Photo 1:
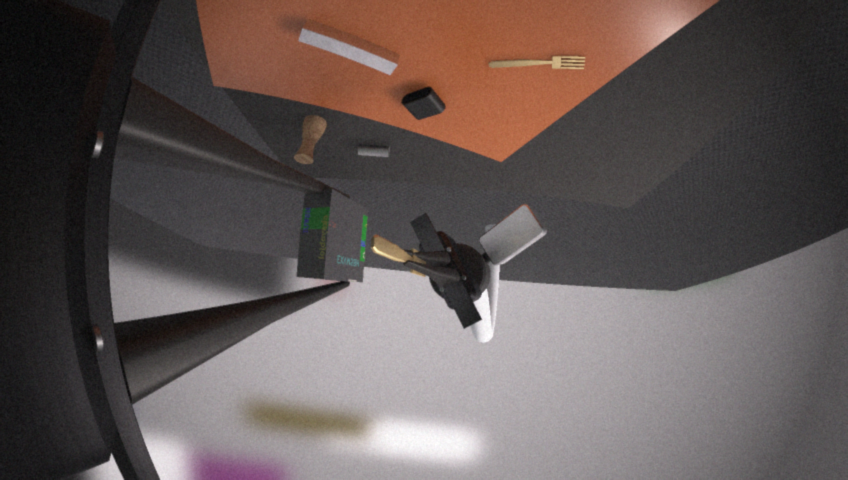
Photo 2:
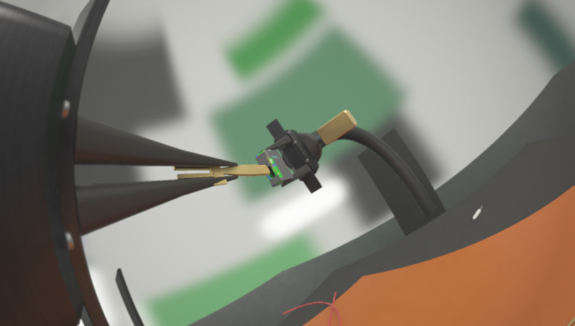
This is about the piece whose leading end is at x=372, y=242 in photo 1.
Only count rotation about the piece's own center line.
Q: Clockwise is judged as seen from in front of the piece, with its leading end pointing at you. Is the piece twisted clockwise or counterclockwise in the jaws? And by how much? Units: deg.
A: 29° clockwise

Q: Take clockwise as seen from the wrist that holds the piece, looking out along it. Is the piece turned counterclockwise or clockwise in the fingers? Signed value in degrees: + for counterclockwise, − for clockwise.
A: +29

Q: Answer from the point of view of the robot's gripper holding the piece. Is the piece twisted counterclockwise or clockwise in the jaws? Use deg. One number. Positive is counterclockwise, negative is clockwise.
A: +29

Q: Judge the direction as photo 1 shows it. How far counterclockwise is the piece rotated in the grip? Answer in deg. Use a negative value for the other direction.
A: -29
